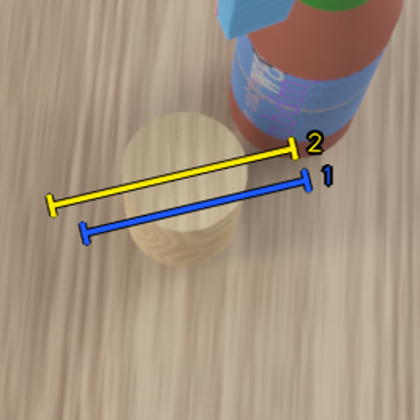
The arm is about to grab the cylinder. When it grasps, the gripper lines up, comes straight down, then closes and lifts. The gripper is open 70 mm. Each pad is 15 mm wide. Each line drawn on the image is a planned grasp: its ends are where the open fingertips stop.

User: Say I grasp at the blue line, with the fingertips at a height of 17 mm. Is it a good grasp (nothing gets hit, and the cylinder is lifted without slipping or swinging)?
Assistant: Yes.
